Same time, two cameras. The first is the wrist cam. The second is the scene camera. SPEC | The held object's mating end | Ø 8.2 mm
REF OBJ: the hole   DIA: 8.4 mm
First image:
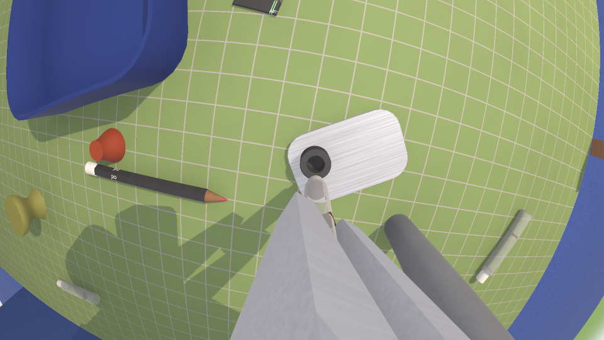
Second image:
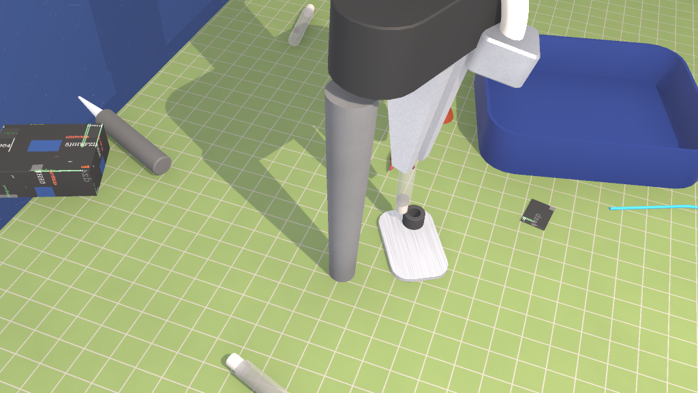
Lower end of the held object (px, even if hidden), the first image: [315, 183]
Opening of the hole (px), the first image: [315, 164]
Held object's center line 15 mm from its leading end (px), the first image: [316, 193]
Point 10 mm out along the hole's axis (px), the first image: [316, 170]
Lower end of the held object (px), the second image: [401, 210]
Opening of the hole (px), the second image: [414, 212]
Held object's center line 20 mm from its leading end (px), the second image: [404, 189]
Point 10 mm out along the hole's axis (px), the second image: [416, 202]
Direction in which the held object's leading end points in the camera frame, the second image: [-0.06, 0.72, 0.69]
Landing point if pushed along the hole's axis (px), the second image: [401, 210]
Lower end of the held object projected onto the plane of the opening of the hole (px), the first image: [315, 183]
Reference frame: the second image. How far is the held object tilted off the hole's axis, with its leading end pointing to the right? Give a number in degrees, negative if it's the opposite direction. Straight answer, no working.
-1
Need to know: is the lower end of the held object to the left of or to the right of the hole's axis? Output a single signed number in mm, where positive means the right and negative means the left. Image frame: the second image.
-9.1
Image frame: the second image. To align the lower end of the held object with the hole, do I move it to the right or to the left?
Right
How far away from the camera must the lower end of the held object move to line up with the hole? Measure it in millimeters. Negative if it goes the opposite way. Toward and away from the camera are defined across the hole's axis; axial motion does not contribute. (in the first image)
-9.0
